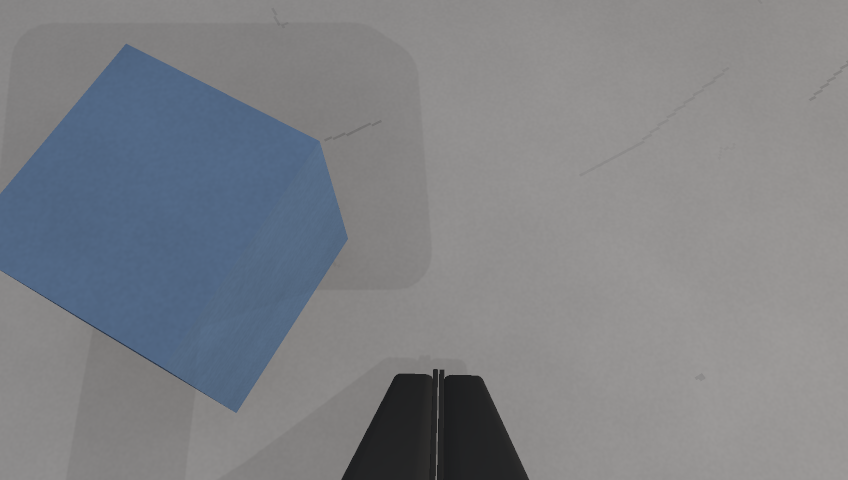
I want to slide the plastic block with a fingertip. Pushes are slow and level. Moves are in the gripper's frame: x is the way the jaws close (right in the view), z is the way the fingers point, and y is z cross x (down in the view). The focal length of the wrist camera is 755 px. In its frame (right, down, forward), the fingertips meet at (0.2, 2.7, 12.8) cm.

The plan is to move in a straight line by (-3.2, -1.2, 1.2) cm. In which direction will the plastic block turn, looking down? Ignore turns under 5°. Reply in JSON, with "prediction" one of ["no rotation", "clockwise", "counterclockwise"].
{"prediction": "no rotation"}

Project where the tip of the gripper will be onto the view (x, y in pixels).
(263, 297)

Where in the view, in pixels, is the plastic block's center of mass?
(185, 241)

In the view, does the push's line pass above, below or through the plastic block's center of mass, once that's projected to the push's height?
Through it
